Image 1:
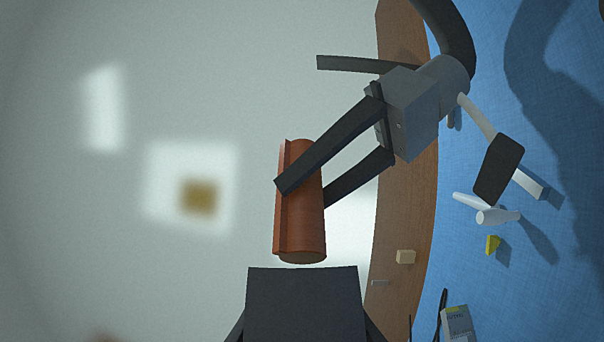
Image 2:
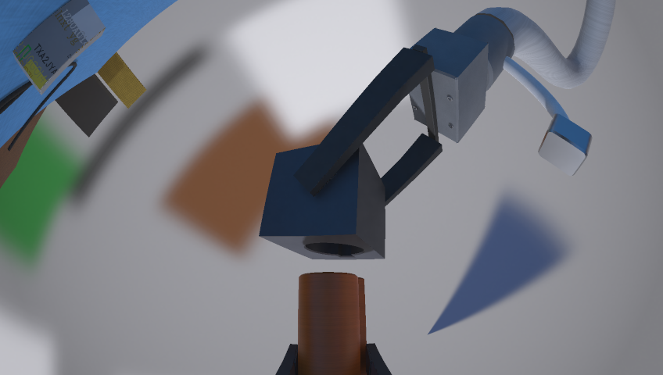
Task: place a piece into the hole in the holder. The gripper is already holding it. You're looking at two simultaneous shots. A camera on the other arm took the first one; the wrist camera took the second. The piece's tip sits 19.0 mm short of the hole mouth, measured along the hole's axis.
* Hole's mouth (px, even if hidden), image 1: (303, 279)
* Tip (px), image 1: (302, 259)
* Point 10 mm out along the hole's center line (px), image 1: (303, 267)
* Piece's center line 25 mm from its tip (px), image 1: (302, 232)
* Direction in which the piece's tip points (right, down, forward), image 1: [0.01, 0.76, -0.65]
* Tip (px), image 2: (328, 276)
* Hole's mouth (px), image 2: (334, 250)
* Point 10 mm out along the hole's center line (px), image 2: (333, 263)
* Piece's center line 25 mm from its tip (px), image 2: (328, 311)
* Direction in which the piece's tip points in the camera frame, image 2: [-0.01, -0.86, 0.52]
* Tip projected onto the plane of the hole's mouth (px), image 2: (330, 250)
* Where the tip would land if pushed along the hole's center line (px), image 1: (303, 280)
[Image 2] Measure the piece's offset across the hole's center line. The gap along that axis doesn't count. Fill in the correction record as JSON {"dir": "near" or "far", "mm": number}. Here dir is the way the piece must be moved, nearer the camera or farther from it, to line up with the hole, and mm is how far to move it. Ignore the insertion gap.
{"dir": "near", "mm": 1.4}
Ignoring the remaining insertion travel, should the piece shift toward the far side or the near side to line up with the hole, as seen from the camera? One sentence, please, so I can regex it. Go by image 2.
It should shift toward the near side.
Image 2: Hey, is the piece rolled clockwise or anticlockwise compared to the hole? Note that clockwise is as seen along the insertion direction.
Anticlockwise
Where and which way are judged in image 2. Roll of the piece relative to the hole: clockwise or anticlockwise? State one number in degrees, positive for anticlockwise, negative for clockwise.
37
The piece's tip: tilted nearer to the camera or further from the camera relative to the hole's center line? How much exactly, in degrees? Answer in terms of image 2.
Further, 3 degrees
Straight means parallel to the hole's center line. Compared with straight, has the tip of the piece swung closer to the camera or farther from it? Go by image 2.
farther
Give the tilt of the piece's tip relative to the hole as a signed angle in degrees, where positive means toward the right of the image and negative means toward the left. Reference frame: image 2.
-5°
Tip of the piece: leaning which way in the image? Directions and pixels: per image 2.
Left
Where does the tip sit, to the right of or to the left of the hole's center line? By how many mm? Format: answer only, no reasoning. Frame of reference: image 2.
Left, 2.7 mm
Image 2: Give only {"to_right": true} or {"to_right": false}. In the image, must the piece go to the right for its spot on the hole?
{"to_right": true}
